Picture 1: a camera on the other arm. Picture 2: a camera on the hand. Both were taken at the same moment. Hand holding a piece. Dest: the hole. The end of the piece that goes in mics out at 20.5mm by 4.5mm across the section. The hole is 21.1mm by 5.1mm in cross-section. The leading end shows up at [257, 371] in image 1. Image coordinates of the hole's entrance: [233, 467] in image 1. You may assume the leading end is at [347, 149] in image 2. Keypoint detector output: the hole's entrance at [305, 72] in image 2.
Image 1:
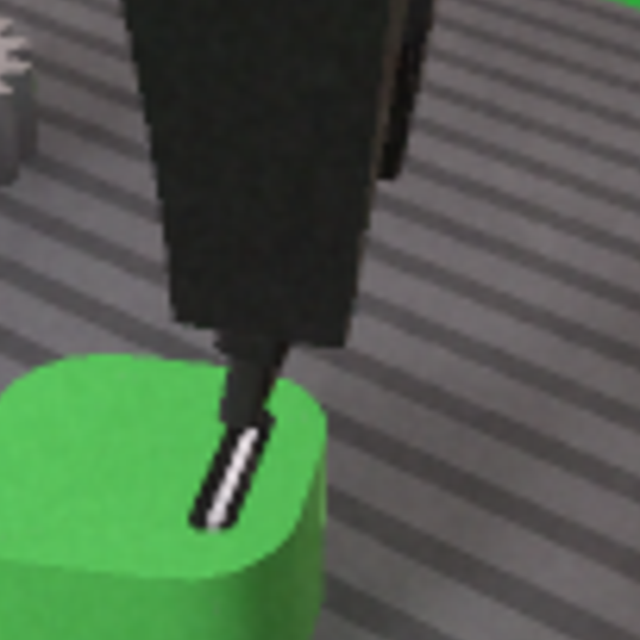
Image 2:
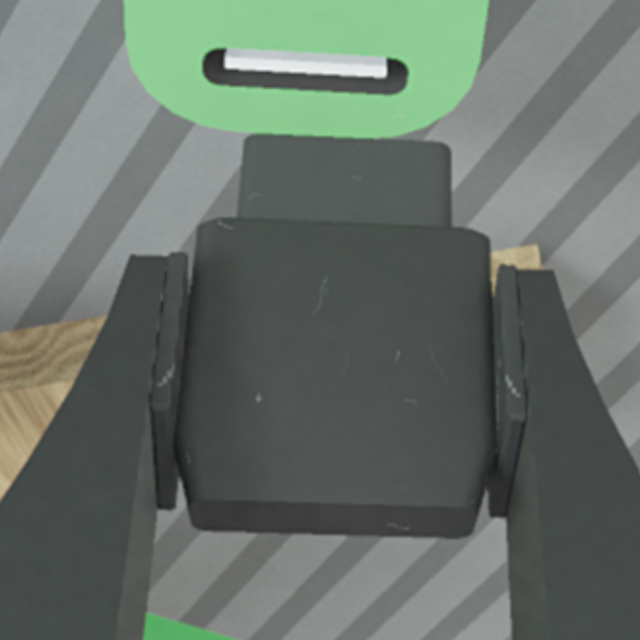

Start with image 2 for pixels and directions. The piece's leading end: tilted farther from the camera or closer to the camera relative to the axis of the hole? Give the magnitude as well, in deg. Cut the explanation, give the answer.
Closer, 10.3°
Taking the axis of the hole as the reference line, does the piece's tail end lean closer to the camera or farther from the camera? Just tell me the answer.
Farther
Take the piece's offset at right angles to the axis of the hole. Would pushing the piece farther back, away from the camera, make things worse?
Yes
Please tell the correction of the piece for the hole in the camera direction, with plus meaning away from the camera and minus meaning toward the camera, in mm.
-1.7 mm
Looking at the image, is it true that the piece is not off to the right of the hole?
No
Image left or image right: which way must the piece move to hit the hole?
Image left
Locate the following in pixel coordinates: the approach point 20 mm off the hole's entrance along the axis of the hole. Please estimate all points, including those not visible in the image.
[298, 207]
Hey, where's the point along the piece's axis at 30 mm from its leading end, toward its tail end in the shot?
[337, 420]
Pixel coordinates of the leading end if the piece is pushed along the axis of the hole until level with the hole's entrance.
[348, 86]
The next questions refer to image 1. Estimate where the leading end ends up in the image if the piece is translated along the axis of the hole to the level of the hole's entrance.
[258, 443]
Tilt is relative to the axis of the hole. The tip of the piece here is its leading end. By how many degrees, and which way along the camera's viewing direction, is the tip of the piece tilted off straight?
2.9° away from the camera
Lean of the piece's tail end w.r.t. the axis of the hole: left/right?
Right
